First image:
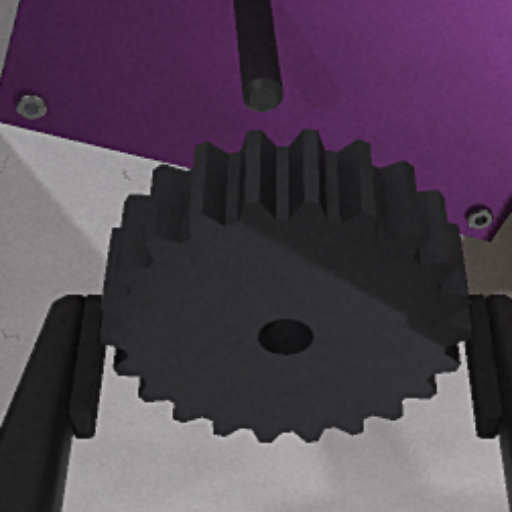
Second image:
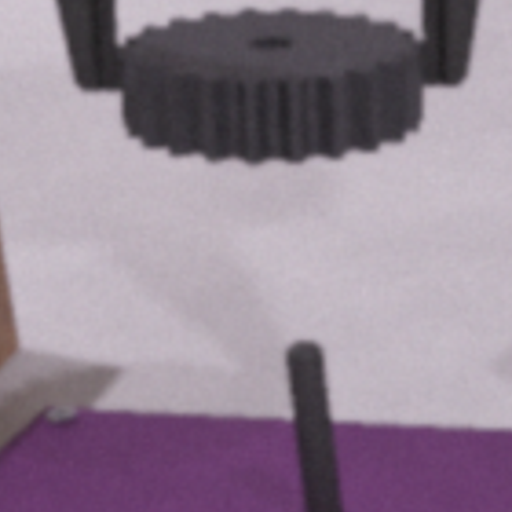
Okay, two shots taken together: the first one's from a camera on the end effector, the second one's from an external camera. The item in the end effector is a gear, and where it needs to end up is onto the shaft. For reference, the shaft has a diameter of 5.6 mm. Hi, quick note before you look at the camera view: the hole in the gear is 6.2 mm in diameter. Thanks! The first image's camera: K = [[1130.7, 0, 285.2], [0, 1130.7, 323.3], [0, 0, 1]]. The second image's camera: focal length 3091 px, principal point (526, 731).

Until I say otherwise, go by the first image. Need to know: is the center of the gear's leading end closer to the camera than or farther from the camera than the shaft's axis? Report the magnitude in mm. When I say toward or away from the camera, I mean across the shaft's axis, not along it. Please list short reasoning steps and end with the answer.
The first image: leading end at (285, 265), shaft at (263, 99)
The second image: leading end at (273, 123), shaft at (303, 344)
Let g be the gap along the axis, d the offset away from the first image's camera, and s the offset to the right in the first image
s ≈ 0.3 mm
In the first image it looks 19.1 mm out along the axis: 0.59 g + 0.8 d = 19.1
In the second image it looks 30.0 mm out along the axis: 0.93 g + 0.36 d - 0.02 s = 30.0
Solving: g = 32.2 mm, d = 0.1 mm
=> Farther, 0.1 mm
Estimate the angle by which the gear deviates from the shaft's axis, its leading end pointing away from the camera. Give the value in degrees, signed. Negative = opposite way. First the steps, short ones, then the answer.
Leading end at (285, 265)
10 mm back along its center line: (285, 331)
If it were straight, that would be at (293, 329)
The difference has a component of 1.2 px farther from the camera
At about 6.05 px/mm, that's 1.2 / 6.05 = 0.2 mm
Its back end leans asin(0.2 / 10) = 1° that way, so its leading end points closer to the camera
=> -1
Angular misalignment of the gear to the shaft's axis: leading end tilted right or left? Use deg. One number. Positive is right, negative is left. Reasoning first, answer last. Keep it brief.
Leading end at (285, 265)
10 mm back along its center line: (285, 331)
If it were straight, that would be at (293, 329)
The difference has a component of 7.9 px left
At about 9.07 px/mm, that's 7.9 / 9.07 = 0.9 mm
Its back end leans asin(0.9 / 10) = 5° that way, so its leading end points right
=> 5
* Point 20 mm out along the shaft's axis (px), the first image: (275, 196)
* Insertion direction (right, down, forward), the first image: [-0.08, -0.74, 0.67]
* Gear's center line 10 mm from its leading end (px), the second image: (270, 49)
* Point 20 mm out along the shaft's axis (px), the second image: (286, 208)
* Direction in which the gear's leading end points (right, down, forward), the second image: [0.00, 0.89, 0.45]
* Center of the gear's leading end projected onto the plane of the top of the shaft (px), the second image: (301, 344)
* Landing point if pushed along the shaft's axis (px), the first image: (265, 99)
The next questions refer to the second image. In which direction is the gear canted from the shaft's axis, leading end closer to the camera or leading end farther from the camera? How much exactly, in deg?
Closer, 1°
